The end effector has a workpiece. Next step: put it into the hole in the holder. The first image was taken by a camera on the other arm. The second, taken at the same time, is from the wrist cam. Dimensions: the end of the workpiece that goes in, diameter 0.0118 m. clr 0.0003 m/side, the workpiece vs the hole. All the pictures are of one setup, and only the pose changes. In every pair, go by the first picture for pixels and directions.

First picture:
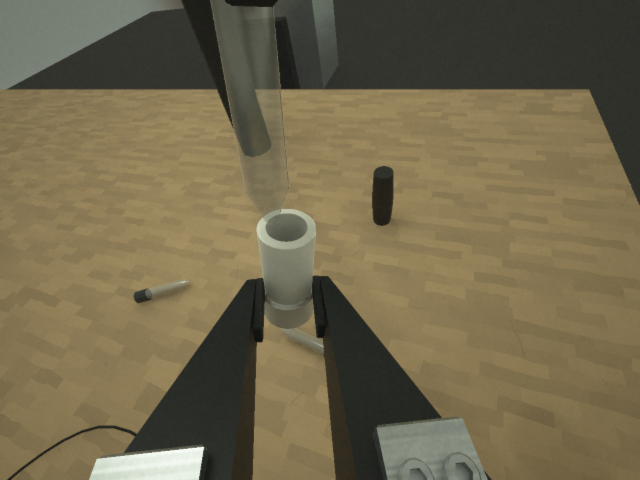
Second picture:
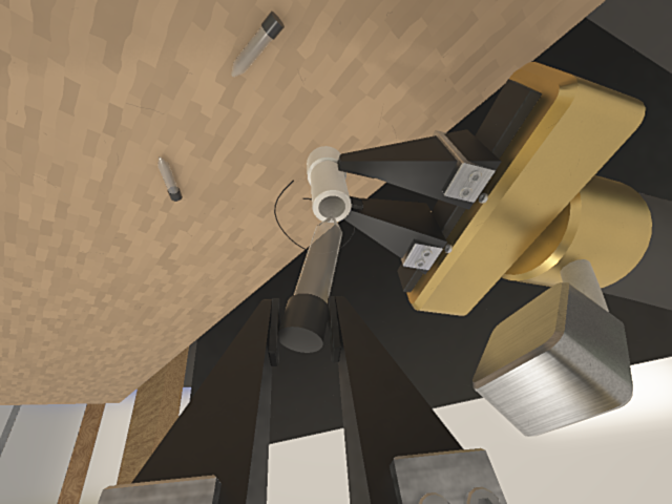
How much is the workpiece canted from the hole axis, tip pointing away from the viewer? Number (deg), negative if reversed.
-14
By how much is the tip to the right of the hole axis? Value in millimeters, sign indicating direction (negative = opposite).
-4.2
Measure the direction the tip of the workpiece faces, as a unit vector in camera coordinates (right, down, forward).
[0.03, 0.85, 0.53]
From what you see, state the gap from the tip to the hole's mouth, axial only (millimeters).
2.7

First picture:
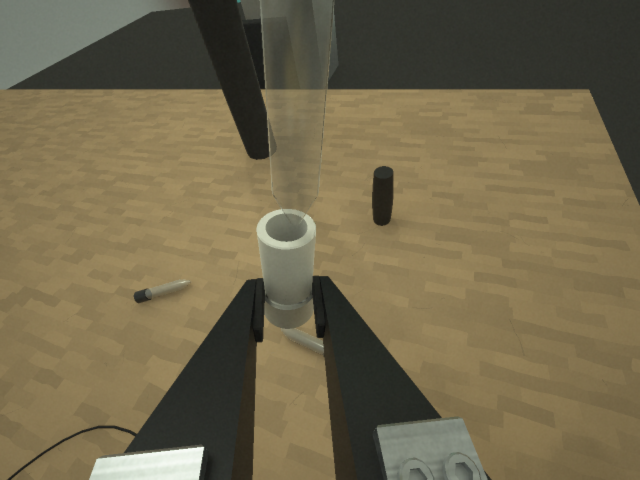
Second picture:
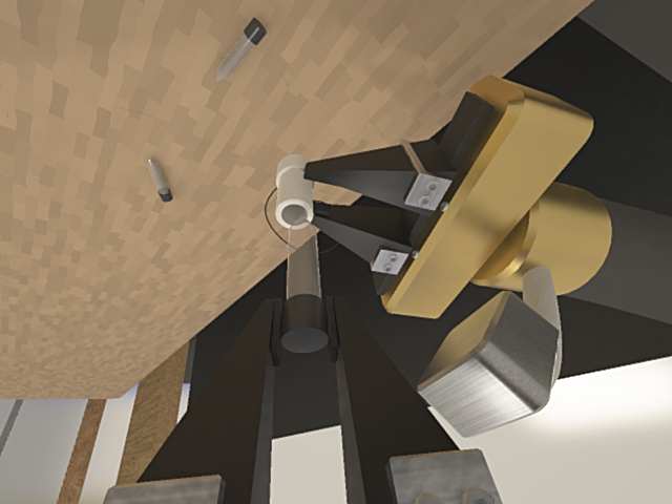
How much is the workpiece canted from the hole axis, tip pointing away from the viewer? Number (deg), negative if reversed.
0
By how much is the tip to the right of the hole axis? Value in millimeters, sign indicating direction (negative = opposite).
2.4
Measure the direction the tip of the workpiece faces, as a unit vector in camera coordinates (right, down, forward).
[-0.07, 0.70, 0.71]
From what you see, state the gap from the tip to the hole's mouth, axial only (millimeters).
4.7

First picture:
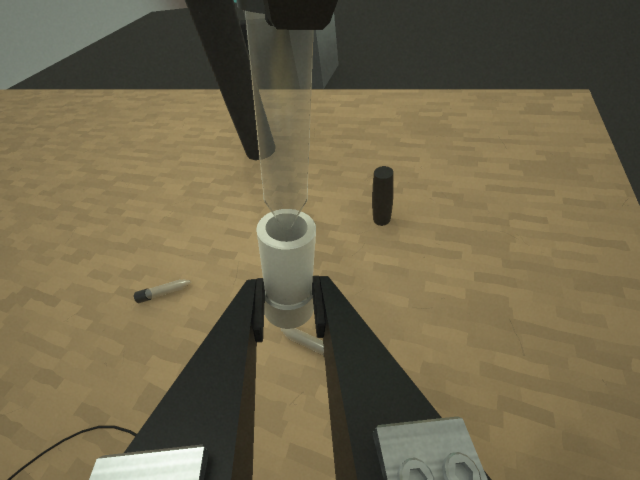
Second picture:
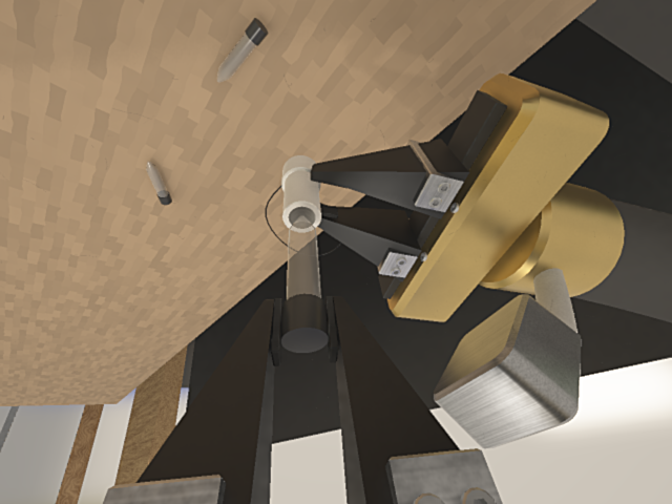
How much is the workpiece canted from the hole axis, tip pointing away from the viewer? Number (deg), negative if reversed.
0
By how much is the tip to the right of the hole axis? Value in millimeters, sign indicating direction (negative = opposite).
0.0
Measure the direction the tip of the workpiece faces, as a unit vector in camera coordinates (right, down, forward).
[-0.06, 0.70, 0.71]
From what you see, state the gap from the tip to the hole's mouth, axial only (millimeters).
0.2
